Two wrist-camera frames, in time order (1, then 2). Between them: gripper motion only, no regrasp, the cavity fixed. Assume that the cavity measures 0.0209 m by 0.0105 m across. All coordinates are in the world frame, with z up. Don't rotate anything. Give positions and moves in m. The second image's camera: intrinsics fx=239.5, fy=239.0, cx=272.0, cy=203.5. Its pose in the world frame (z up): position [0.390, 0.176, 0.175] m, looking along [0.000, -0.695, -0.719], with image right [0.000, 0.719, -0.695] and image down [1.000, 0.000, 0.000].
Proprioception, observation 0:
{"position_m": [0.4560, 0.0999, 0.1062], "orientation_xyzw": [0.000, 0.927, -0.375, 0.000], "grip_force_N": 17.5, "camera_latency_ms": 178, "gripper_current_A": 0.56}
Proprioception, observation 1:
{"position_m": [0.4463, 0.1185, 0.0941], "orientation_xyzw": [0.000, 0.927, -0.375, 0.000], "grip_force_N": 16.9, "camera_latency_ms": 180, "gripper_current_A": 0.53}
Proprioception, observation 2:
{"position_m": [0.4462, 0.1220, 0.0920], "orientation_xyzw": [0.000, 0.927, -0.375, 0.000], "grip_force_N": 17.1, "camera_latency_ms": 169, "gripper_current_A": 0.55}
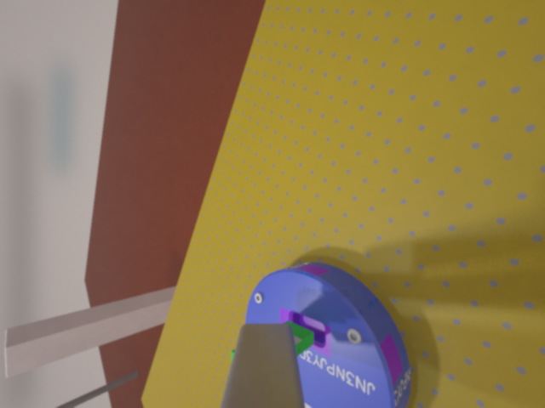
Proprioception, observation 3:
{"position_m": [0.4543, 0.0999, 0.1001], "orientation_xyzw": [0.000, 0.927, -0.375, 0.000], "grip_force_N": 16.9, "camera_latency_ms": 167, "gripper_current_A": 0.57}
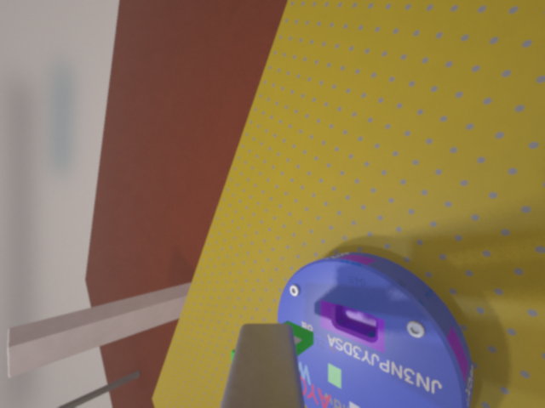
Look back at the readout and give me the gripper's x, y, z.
[0.4543, 0.0999, 0.1001]
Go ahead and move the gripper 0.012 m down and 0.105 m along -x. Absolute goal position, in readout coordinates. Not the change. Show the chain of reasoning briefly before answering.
Now at [0.4543, 0.0999, 0.1001]
Move by [-0.1050, 0.0000, -0.0120]
x: 0.4543 - 0.1050 = 0.3493
y: 0.0999 + 0.0000 = 0.0999
z: 0.1001 - 0.0120 = 0.0881
=> [0.3493, 0.0999, 0.0881]
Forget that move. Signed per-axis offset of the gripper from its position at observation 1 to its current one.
[0.0080, -0.0186, 0.0060]
